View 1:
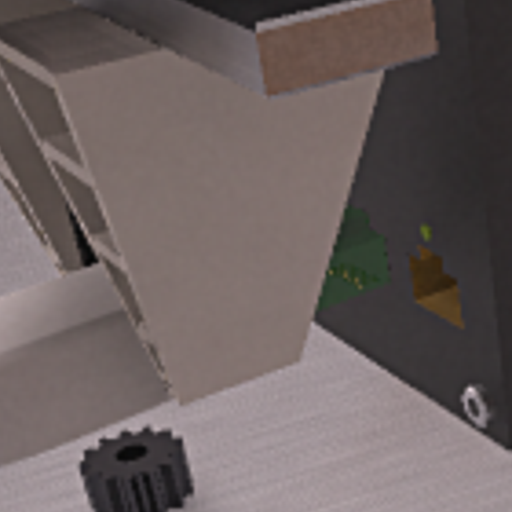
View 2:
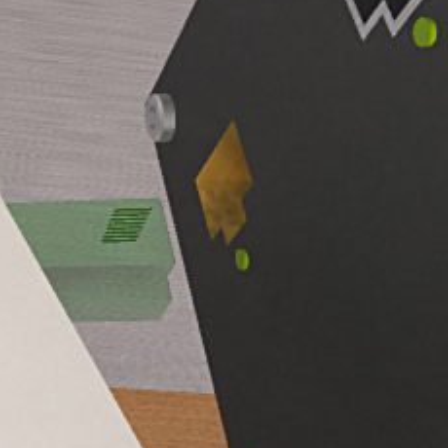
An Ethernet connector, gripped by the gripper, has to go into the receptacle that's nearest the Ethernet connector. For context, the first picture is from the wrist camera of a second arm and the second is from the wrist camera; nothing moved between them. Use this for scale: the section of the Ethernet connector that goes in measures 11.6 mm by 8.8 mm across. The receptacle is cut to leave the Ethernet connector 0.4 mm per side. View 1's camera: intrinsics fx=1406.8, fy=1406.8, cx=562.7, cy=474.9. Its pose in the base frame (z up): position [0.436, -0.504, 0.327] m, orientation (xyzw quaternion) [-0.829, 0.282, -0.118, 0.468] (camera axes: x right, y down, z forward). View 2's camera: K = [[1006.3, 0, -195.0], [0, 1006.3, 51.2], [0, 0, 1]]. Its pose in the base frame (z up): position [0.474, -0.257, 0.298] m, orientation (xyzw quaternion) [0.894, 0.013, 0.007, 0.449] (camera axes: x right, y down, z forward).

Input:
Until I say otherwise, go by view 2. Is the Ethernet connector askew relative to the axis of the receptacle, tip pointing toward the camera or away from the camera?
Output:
toward
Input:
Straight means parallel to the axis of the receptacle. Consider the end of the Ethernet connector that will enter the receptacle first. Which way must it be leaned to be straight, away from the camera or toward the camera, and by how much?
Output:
Away from the camera, 3°
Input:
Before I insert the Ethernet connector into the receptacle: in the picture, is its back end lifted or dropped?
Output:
Dropped
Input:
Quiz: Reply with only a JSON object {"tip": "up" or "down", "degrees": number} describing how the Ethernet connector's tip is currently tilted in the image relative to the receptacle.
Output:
{"tip": "up", "degrees": 2}
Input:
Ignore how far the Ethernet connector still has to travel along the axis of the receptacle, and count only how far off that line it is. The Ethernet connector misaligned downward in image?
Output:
Yes
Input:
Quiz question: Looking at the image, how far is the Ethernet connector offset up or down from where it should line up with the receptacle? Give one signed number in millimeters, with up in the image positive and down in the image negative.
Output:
-7 mm
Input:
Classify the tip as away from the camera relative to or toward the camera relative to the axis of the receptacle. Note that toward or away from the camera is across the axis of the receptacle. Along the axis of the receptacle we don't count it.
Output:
toward
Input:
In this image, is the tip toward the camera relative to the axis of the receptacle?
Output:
yes
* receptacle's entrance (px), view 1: (435, 290)
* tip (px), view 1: (363, 246)
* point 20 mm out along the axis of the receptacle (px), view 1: (306, 337)
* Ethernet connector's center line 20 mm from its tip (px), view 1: (229, 296)
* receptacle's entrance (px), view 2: (222, 181)
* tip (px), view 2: (155, 256)
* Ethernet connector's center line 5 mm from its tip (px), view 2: (103, 257)
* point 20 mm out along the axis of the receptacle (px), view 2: (28, 181)
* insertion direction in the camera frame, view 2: [1.00, 0.00, 0.00]
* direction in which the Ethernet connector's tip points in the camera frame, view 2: [1.00, -0.04, -0.05]
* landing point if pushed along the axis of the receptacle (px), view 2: (249, 256)
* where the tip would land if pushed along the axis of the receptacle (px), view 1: (421, 226)
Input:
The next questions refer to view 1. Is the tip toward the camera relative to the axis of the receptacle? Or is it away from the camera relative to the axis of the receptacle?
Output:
toward
